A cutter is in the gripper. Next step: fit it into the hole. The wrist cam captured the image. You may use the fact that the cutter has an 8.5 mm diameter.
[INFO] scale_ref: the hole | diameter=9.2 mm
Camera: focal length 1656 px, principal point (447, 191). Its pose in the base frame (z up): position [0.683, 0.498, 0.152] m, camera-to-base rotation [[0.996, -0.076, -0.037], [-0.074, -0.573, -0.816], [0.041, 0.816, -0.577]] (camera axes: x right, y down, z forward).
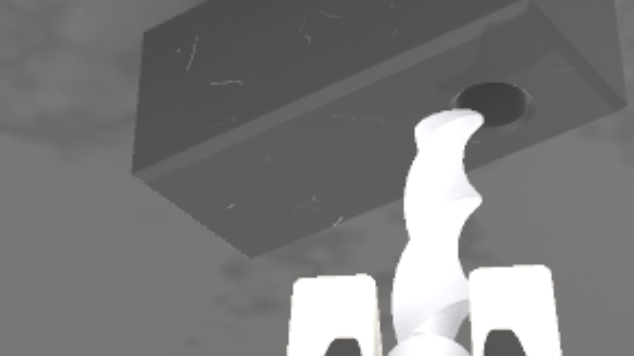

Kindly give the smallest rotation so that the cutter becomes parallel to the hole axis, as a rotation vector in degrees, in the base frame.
[29, 2, 0]

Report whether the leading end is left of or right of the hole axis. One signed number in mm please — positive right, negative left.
-5.3

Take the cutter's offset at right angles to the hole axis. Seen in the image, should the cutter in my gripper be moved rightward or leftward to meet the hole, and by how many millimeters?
Rightward, 5.3 mm

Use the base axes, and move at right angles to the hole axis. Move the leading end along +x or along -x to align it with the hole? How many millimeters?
+x, 5.2 mm

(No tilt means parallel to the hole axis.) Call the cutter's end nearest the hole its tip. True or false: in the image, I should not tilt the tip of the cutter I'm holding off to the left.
False

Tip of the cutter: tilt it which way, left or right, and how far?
3° to the left

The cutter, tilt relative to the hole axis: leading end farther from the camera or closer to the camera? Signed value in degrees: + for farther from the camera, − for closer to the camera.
29

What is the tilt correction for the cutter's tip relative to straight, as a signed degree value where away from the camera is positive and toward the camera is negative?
-29°

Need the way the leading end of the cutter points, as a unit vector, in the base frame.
[0.03, -0.48, -0.88]

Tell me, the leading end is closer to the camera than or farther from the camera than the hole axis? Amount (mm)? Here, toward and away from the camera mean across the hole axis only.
closer, 5.4 mm

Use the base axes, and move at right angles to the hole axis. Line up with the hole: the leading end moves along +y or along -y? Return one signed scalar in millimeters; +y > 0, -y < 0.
-5.5

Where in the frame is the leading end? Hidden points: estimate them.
(448, 125)

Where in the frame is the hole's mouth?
(491, 109)

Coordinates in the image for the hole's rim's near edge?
(490, 86)

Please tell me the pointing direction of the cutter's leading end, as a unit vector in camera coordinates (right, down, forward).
[0.03, -0.45, 0.89]

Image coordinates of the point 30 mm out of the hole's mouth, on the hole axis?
(506, 317)

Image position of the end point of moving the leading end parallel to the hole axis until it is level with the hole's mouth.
(446, 85)

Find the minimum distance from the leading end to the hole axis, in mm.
7.6 mm
